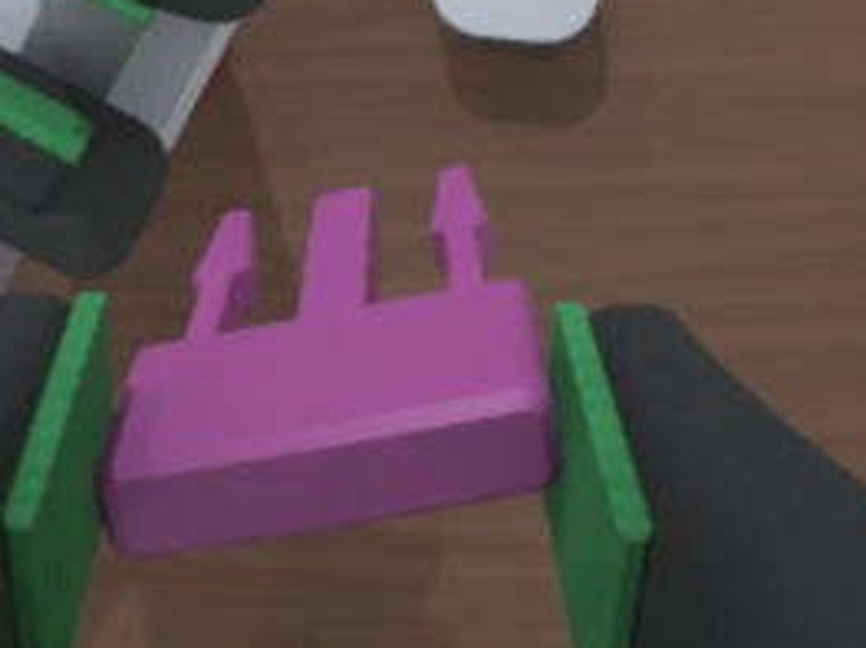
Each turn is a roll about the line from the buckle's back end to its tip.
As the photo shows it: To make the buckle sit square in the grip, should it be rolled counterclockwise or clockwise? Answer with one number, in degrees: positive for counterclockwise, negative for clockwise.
-14
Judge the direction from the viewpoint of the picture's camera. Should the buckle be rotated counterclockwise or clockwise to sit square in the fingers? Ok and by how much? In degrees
14° clockwise
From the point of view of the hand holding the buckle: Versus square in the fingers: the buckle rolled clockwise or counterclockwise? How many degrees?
14° counterclockwise
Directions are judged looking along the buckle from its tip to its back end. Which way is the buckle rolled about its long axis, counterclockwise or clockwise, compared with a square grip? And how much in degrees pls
14° clockwise
